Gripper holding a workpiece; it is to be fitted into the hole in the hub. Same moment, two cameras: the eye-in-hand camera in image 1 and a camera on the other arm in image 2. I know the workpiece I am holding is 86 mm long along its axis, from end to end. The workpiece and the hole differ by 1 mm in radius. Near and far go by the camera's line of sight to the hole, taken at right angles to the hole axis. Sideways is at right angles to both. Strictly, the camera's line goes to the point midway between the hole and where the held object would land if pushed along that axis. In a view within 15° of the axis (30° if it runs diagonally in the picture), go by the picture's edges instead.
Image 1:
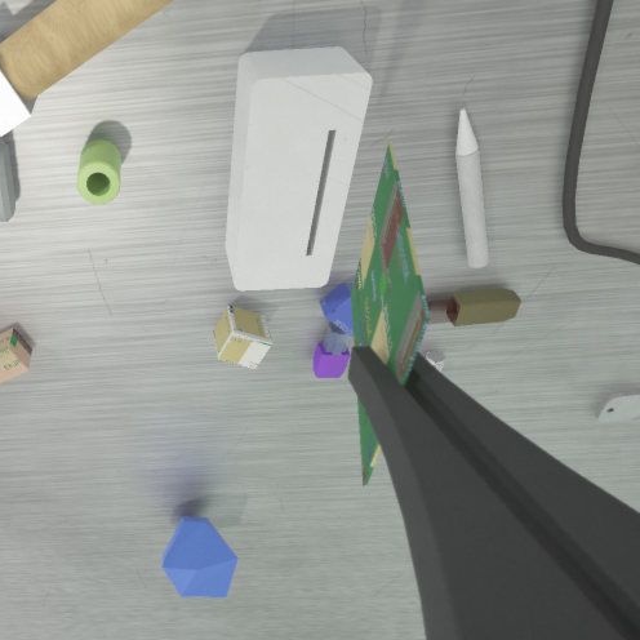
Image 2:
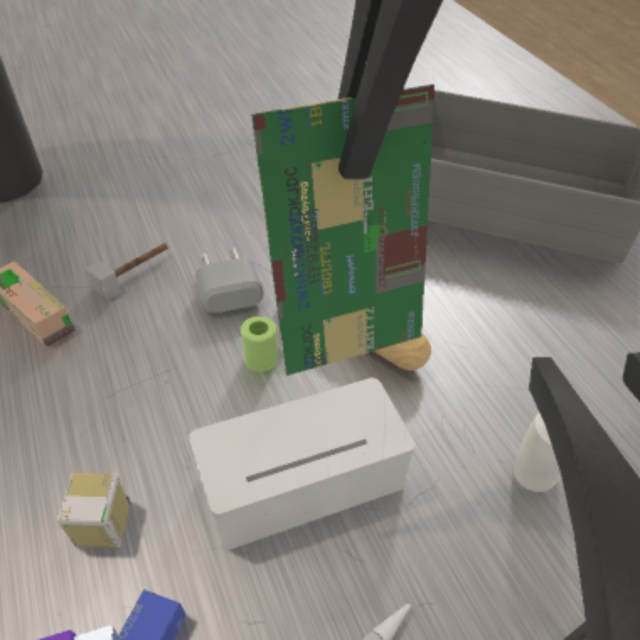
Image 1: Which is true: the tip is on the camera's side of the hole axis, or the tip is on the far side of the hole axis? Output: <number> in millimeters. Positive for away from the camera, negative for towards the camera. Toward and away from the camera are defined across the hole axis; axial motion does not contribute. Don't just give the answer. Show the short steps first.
Image 1: tip at (369, 226), hole at (319, 197)
Image 2: tip at (355, 355), hole at (308, 459)
Let g be the gap along the axis, d the offset away from image 1's camera, and s the offset to the right in image 1
s ≈ 9.7 mm
In image 1 it looks 16.1 mm out along the axis: 0.51 g + 0.86 d - 0.03 s = 16.1
In image 2 it looks 37.9 mm out along the axis: 0.53 g - 0.7 d - 0.48 s = 37.9
Solving: g = 59.1 mm, d = -16.0 mm
=> -16.0
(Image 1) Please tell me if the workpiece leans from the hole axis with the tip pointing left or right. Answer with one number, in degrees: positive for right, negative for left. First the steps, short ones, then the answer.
Tip at (369, 226)
50 mm back along its center line: (380, 318)
If it were straight, that would be at (426, 319)
The difference has a component of 39.6 px left
At about 4.18 px/mm, that's 39.6 / 4.18 = 9.5 mm
Its tail end leans asin(9.5 / 50) = 11° that way, so its tip points right
=> 11
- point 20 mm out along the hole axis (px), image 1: (331, 220)
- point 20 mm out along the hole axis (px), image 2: (308, 434)
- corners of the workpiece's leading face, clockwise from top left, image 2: (289, 374), (417, 337), (418, 338), (290, 375)
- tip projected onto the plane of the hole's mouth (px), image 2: (347, 444)
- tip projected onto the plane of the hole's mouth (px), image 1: (324, 153)
